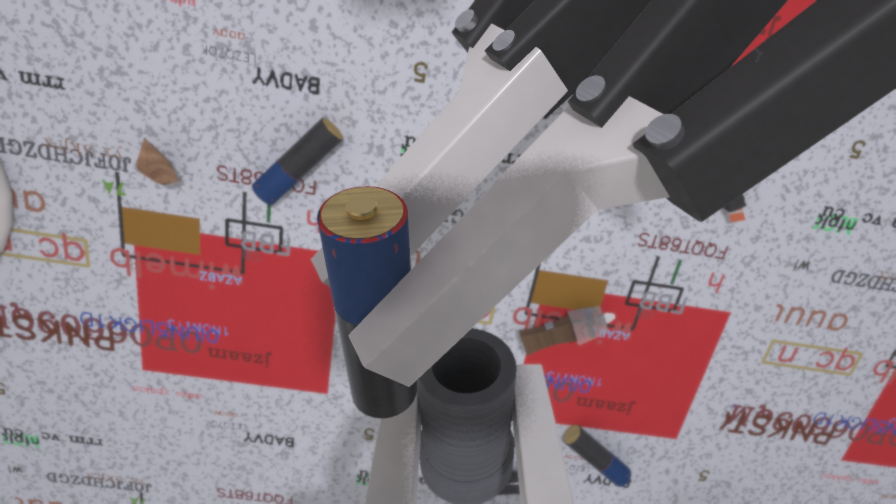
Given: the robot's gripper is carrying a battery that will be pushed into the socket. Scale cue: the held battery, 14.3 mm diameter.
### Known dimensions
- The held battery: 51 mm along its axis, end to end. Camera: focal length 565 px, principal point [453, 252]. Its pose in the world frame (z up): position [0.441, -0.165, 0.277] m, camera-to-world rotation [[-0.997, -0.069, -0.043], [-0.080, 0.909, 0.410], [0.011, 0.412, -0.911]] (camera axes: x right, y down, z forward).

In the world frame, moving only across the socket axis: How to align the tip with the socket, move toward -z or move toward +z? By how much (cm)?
0.93 cm -z

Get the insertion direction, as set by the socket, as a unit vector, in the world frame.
[-0.10, 0.95, -0.28]

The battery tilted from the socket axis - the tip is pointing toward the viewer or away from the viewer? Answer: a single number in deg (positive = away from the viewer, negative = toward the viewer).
2.3

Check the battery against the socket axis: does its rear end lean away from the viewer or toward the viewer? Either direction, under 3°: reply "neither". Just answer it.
neither

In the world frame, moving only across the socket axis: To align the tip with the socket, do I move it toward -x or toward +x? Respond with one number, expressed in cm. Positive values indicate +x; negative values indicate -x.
-1.78

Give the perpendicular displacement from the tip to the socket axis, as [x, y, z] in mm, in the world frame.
[-17.8, -4.6, -9.3]

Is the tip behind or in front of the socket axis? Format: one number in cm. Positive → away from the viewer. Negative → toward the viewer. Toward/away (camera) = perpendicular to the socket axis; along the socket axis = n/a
-0.82

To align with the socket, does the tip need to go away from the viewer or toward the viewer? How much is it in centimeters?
0.82 cm away

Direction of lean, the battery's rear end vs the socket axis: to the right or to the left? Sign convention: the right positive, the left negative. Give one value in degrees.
1.4

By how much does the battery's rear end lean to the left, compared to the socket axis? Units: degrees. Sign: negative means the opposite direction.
-1.4

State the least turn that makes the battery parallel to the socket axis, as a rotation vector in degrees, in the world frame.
[2, 1, 2]

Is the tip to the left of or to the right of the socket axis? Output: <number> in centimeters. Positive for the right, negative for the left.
-1.89

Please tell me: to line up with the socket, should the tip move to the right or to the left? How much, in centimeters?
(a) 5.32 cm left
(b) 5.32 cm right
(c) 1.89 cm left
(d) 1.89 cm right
d

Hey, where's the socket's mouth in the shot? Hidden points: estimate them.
[466, 364]

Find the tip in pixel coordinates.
[384, 390]

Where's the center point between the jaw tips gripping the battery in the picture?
[357, 318]

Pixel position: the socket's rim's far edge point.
[462, 338]

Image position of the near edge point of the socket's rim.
[470, 393]

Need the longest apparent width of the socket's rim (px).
69

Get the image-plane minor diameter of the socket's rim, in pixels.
55

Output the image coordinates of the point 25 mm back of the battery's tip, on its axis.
[375, 315]

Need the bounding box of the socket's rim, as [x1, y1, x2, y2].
[431, 337, 500, 393]

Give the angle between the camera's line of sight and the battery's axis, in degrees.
33.8

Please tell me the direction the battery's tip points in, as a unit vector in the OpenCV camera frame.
[-0.01, 0.73, 0.68]

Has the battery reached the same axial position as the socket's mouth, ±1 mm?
no

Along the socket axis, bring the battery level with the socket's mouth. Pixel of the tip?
[386, 401]

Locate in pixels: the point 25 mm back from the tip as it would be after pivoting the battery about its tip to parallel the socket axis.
[371, 311]
